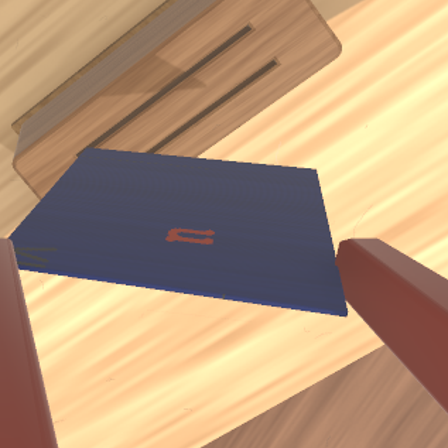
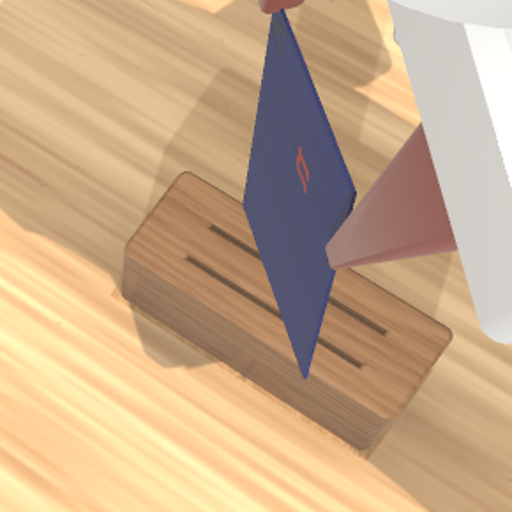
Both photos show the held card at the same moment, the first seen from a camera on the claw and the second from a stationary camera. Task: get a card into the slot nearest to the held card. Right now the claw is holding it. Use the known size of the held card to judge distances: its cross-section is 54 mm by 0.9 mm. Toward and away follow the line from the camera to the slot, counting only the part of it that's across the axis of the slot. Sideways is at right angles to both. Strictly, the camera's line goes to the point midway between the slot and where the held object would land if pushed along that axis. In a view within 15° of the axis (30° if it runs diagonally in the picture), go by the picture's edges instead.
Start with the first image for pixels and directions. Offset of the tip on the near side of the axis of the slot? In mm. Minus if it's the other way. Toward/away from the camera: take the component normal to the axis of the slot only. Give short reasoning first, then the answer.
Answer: The first image: tip at (196, 159), slot at (185, 127)
The second image: tip at (273, 289), slot at (272, 309)
Let g be the gap along the axis, d the offset away from the first image's camera, and s the offset to the right in the first image
s ≈ -0.8 mm
In the first image it looks 8.2 mm out along the axis: 0.27 g + 0.96 d + 0.01 s = 8.2
In the second image it looks 5.0 mm out along the axis: 0.32 g - 0.85 d - 0.41 s = 5.0
Solving: g = 21.4 mm, d = 2.5 mm
Answer: -2.5

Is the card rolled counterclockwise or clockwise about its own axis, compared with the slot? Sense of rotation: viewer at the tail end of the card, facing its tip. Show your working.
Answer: Across its tip, its midline runs from (92, 149) to (309, 170)
Matched to the slot, that would run from (111, 215) to (291, 95)
So it's rolled about 41° clockwise
Answer: Clockwise

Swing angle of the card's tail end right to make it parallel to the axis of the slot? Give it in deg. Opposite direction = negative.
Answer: 9

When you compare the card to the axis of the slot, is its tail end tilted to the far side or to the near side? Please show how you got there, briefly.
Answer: Tip at (196, 159)
50 mm back along its center line: (177, 218)
If it were straight, that would be at (230, 233)
The difference has a component of 31.8 px to the near side
At about 4.87 px/mm, that's 31.8 / 4.87 = 6.5 mm
Its tail end leans asin(6.5 / 50) = 7° that way, so its tip points to the far side
Answer: Near side
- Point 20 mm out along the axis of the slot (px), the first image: (194, 147)
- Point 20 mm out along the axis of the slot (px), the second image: (281, 286)
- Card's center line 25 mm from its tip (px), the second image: (283, 239)
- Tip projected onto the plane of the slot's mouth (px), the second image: (264, 313)
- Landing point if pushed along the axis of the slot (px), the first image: (186, 136)

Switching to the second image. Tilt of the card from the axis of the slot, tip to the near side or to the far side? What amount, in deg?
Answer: 11° to the near side

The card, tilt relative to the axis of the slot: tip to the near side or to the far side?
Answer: Near side
